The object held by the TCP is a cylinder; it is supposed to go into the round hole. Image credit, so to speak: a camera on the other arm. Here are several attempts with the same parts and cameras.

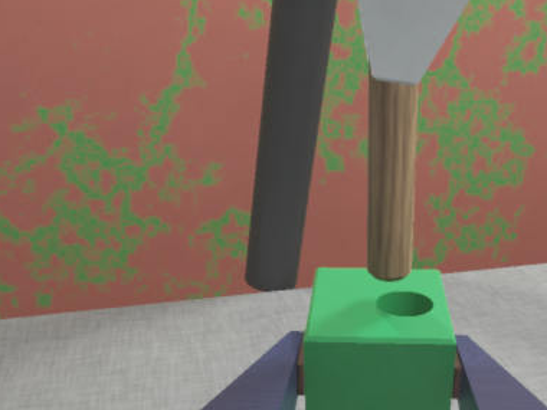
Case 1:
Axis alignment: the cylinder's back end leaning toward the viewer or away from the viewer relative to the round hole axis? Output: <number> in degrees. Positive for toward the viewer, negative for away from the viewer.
-4

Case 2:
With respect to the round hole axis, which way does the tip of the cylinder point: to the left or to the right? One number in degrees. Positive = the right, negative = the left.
1
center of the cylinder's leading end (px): (389, 276)
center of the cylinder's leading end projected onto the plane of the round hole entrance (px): (388, 298)
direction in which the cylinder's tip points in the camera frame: [-0.01, 0.92, 0.39]

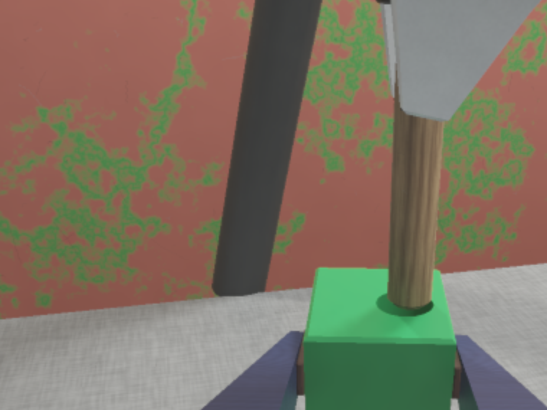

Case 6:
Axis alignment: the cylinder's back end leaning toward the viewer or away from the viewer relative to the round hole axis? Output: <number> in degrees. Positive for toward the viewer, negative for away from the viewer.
0

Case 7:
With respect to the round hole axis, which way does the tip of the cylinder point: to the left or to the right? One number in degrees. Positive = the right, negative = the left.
0
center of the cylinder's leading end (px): (409, 302)
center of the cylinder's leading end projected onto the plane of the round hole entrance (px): (409, 303)
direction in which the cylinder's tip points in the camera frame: [-0.02, 0.89, 0.46]

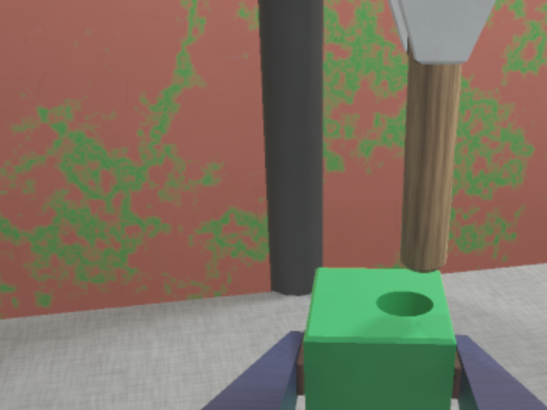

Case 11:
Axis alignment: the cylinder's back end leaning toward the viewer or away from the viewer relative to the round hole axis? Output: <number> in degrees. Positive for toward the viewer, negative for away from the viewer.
0

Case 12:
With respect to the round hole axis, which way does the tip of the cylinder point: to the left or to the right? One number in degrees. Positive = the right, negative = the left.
0
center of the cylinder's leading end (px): (422, 266)
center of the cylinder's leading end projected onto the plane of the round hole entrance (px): (420, 307)
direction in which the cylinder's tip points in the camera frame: [-0.01, 0.89, 0.46]

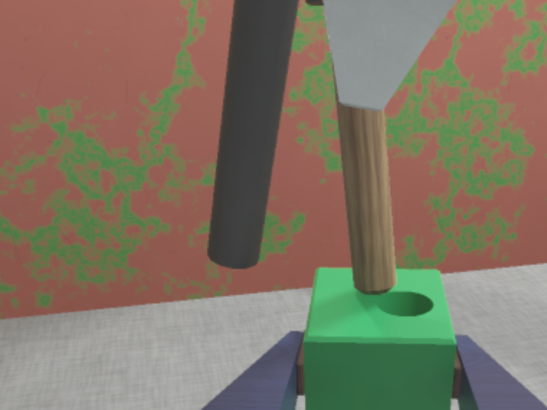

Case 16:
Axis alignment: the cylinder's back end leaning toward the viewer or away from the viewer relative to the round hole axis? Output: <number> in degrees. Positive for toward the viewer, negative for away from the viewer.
-7

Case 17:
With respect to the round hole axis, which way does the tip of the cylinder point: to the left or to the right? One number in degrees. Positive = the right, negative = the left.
6
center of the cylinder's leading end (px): (375, 290)
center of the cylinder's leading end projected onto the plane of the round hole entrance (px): (375, 293)
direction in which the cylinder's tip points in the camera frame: [0.09, 0.94, 0.34]

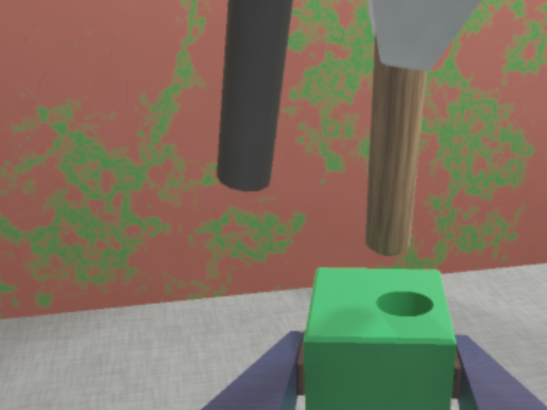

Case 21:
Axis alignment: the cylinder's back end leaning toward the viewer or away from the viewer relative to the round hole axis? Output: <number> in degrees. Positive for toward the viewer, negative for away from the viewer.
11

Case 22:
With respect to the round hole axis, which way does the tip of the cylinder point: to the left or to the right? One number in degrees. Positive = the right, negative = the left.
-2
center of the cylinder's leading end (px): (387, 247)
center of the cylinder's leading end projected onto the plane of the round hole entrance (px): (385, 294)
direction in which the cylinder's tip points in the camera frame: [-0.04, 0.78, 0.62]

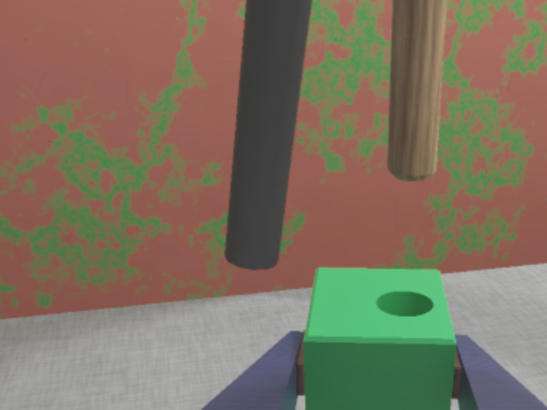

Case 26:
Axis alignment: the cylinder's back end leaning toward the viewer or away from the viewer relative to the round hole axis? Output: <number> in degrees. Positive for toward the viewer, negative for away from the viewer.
0

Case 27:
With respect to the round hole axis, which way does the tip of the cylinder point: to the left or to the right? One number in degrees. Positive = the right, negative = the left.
0
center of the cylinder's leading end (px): (411, 176)
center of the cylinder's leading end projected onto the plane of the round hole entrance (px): (404, 303)
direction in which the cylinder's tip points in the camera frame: [-0.02, 0.89, 0.46]

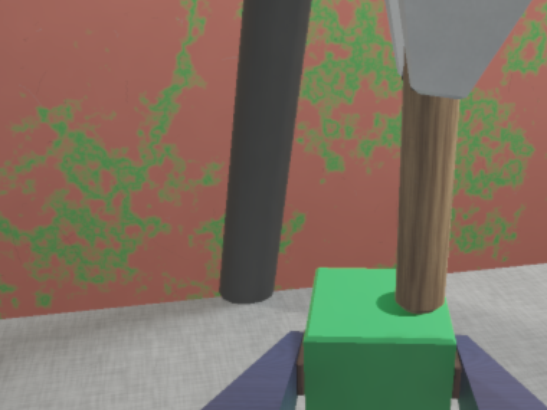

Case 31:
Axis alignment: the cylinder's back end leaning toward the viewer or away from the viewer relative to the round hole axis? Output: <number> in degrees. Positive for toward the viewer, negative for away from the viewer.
0

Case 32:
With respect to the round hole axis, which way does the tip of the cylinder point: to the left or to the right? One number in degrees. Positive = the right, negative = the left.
0
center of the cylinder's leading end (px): (419, 306)
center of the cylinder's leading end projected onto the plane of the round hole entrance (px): (417, 333)
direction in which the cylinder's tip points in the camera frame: [-0.01, 0.89, 0.46]

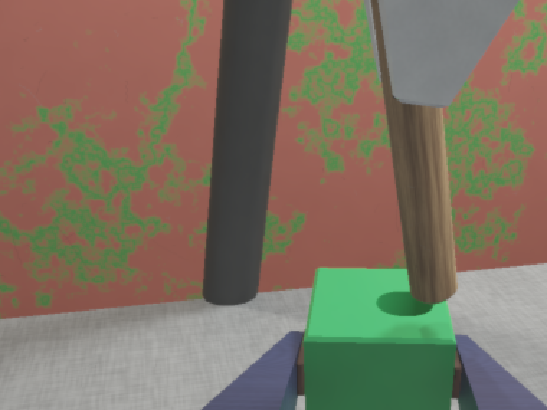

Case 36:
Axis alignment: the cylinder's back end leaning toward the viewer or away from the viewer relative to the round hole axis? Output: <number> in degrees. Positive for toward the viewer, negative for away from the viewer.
9

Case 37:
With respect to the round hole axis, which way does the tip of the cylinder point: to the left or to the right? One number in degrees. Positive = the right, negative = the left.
9
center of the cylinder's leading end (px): (434, 294)
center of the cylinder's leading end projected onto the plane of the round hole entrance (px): (432, 320)
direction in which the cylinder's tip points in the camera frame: [0.15, 0.81, 0.57]
